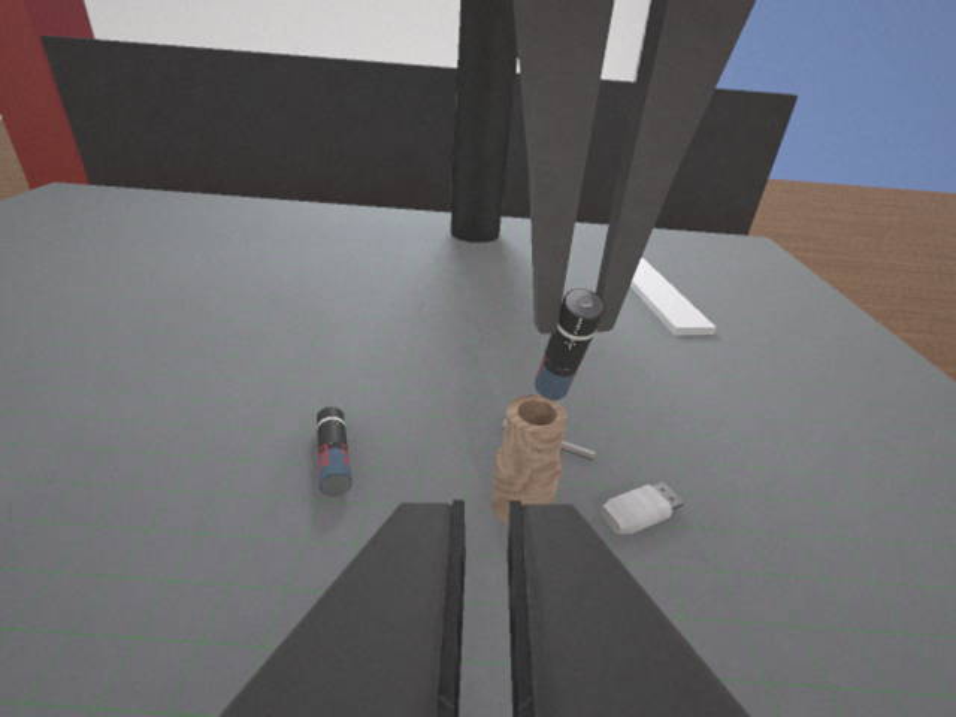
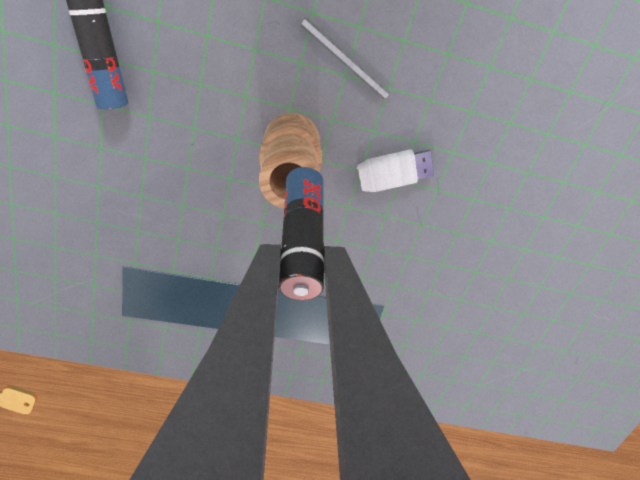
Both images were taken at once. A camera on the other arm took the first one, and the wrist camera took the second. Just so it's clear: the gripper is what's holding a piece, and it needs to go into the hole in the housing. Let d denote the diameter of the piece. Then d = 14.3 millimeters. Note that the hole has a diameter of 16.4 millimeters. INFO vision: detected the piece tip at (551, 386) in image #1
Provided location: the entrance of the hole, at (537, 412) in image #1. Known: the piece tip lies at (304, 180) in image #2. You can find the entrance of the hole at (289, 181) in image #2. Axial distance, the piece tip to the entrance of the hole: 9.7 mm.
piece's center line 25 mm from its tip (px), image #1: (566, 348)
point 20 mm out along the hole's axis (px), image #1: (543, 372)
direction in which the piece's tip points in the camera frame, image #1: [-0.11, 0.60, 0.79]
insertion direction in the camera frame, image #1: [-0.07, 0.84, 0.54]
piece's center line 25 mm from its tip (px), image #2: (303, 229)
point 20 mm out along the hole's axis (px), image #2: (288, 202)
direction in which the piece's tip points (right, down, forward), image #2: [0.00, -0.76, 0.65]
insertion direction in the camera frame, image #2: [-0.03, -0.49, 0.87]
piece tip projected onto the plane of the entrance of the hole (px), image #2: (304, 171)
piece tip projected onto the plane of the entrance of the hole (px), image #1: (547, 404)
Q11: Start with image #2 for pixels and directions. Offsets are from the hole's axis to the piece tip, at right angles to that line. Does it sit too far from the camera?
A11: No.
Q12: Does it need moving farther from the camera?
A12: Yes.
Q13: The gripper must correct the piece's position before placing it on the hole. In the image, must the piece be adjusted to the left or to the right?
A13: To the left
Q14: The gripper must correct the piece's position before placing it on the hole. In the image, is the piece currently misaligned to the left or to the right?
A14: To the right
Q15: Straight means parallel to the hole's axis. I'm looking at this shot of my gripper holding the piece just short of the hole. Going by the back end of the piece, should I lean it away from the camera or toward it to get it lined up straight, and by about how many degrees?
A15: Toward the camera, 20°
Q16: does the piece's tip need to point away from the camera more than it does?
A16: yes
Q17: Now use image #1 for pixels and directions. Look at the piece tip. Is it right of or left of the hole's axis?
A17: right
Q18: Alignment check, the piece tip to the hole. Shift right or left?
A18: left
